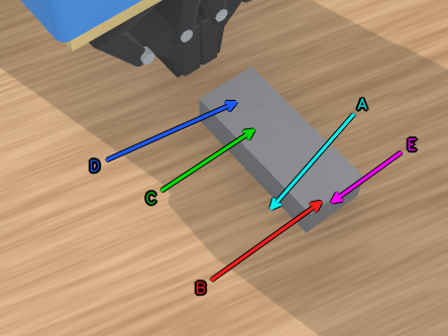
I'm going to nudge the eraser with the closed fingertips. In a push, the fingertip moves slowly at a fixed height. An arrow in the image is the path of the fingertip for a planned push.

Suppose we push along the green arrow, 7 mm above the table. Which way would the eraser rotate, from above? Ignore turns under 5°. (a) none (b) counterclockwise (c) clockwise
c

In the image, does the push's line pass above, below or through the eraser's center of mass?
Above it

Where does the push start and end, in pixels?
From (162, 190) to (253, 130)
